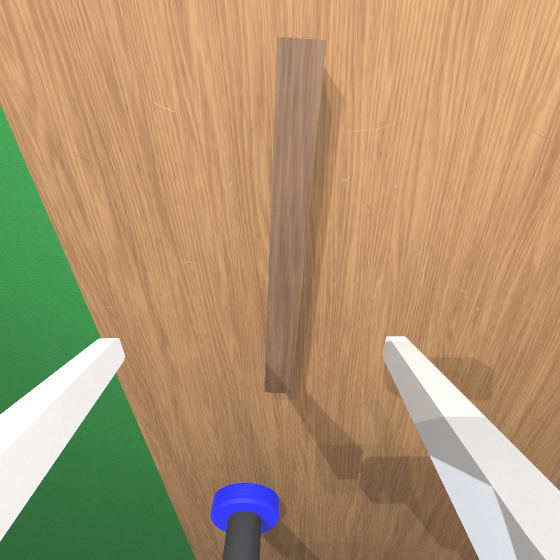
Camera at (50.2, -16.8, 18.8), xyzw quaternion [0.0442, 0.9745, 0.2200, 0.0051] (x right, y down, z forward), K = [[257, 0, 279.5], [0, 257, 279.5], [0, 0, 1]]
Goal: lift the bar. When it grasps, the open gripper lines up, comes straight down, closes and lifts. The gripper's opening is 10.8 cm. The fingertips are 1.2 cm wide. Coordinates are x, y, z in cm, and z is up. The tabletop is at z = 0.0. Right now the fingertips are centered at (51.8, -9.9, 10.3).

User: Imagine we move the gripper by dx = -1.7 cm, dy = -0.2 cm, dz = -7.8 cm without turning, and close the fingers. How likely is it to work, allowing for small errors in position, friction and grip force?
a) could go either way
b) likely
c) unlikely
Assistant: a
